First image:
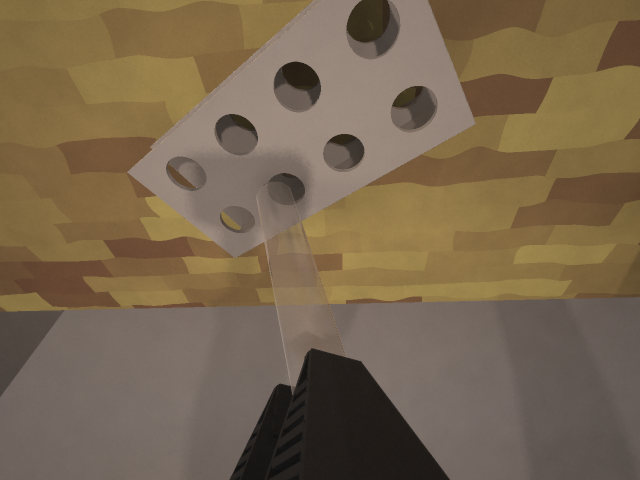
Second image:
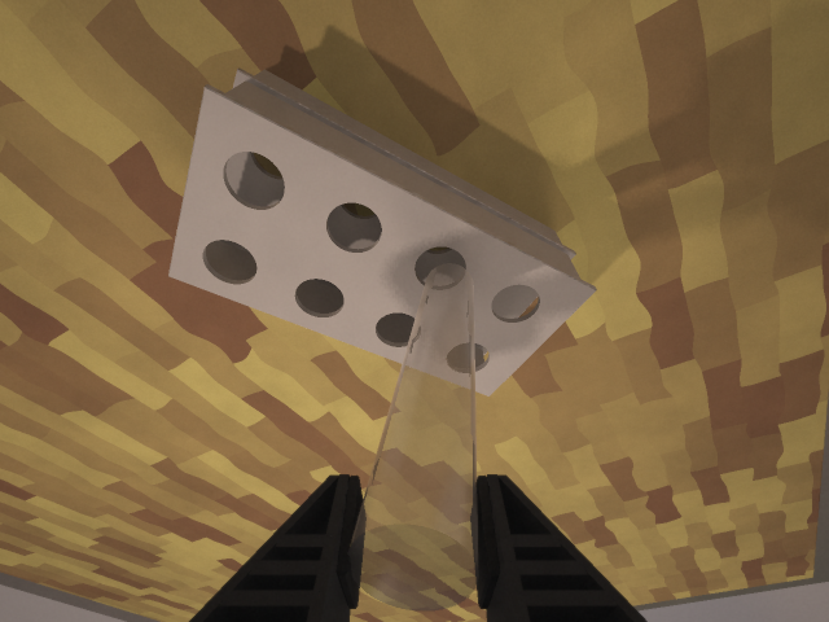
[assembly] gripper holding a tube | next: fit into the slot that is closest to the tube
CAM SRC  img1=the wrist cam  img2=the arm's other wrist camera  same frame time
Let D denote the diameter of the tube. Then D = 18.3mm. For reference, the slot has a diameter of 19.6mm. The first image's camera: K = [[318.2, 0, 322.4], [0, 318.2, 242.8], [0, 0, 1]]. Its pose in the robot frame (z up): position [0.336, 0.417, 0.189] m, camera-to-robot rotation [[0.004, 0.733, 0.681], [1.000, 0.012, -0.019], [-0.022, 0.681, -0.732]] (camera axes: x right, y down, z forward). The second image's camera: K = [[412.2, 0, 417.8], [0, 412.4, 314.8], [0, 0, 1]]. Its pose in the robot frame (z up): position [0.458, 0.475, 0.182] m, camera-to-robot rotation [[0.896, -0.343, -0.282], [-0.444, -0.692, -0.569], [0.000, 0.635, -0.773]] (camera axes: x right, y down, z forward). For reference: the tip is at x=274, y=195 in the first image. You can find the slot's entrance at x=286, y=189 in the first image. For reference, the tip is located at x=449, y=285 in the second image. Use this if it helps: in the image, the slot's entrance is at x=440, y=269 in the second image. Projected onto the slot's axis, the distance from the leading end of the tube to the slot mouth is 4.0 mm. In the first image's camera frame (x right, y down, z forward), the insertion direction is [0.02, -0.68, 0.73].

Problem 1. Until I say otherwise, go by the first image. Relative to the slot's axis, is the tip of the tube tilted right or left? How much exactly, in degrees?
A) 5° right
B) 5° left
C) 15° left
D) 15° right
C
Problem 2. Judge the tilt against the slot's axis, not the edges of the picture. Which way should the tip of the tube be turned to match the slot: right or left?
Right
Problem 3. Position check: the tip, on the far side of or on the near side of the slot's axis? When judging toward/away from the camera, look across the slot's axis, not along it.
Far side
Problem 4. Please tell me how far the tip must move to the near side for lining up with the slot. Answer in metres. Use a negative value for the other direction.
+0.0025
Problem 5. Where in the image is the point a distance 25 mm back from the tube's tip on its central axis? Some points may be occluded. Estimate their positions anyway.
x=282, y=226
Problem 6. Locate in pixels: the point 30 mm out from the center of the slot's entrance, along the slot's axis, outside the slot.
x=278, y=227
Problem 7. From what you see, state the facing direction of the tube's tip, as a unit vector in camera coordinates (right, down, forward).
[-0.25, -0.66, 0.71]
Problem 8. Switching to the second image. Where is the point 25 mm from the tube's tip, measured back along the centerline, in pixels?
x=445, y=312
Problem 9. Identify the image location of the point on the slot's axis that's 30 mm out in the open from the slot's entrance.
x=444, y=320
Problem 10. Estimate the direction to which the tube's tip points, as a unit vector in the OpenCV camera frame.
[0.12, -0.42, 0.90]
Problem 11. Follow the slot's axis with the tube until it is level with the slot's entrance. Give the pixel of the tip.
x=448, y=279
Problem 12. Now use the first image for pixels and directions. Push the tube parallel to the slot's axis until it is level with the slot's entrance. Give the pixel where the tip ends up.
x=275, y=191
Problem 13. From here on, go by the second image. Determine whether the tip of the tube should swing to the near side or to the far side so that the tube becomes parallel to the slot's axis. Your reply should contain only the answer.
Near side
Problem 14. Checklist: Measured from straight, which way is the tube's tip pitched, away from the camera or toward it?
The tip is pitched 15° away from the camera.
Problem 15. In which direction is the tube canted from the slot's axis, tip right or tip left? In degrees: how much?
Right, 5°
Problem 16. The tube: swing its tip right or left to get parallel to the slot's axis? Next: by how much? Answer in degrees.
Left, 5°
